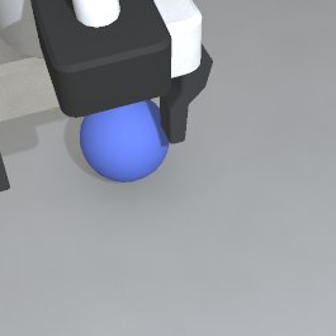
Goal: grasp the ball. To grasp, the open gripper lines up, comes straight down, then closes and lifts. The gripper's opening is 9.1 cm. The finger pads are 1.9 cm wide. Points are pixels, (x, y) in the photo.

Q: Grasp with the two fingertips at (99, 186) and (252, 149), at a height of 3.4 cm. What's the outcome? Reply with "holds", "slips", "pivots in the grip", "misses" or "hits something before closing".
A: misses
